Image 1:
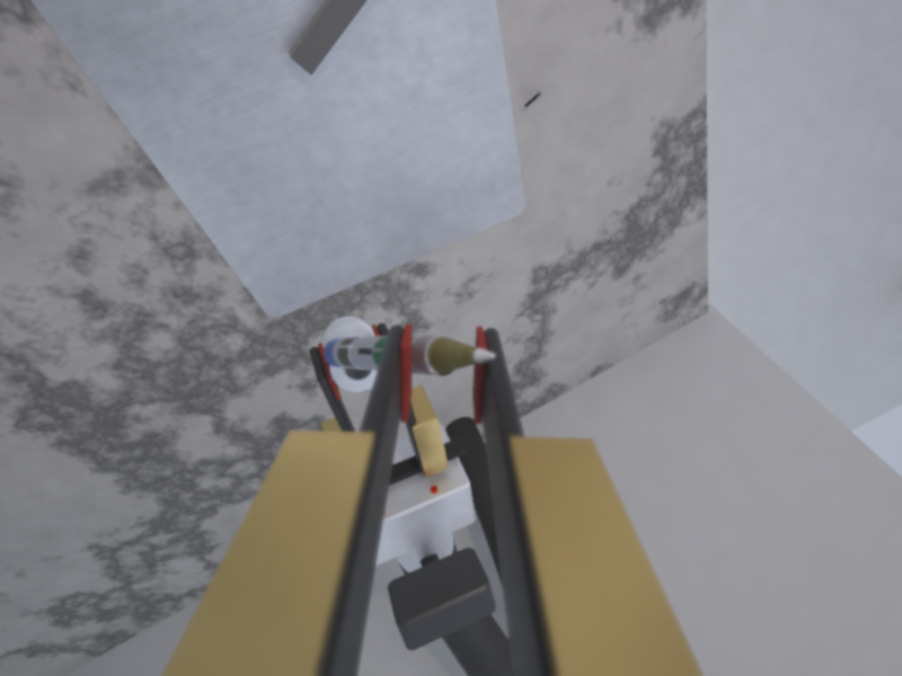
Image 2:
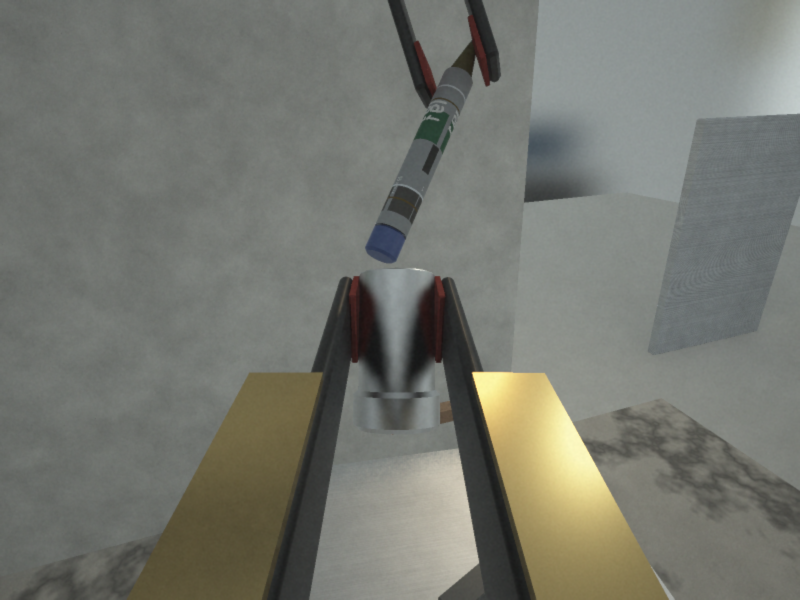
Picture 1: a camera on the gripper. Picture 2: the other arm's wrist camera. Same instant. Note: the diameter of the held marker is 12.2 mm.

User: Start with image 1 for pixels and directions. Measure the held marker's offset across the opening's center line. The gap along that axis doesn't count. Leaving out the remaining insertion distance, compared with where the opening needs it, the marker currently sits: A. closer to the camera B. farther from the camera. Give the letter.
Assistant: A
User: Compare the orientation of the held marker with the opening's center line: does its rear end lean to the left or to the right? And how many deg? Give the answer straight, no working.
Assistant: 22 degrees right
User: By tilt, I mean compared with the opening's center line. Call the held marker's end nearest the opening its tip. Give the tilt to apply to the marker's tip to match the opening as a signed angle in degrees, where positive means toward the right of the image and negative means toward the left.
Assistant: +22°
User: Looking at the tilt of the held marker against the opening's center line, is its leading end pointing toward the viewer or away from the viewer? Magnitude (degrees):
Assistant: 7 degrees away
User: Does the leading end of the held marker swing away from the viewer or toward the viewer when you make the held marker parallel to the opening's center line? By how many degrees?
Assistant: 7 degrees toward
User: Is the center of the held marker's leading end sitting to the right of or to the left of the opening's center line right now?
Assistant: Left
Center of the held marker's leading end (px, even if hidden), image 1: (337, 352)
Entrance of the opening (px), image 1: (358, 366)
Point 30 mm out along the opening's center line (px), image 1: (366, 387)
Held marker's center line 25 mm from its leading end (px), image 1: (362, 353)
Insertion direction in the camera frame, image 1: [-0.27, -0.22, 0.93]
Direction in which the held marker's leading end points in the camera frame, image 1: [-0.58, 0.01, 0.82]
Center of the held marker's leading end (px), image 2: (379, 256)
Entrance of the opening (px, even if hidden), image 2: (397, 274)
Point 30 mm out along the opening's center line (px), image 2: (397, 186)
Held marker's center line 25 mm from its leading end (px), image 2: (406, 196)
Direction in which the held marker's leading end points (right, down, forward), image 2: [-0.38, 0.90, -0.21]
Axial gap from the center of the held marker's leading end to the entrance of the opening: 8.3 mm
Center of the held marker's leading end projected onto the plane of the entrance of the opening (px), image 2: (379, 280)
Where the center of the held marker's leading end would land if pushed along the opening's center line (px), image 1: (336, 347)
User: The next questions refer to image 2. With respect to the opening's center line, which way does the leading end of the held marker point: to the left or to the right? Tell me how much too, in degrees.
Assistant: 22 degrees left
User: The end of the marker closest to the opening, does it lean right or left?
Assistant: It leans left.
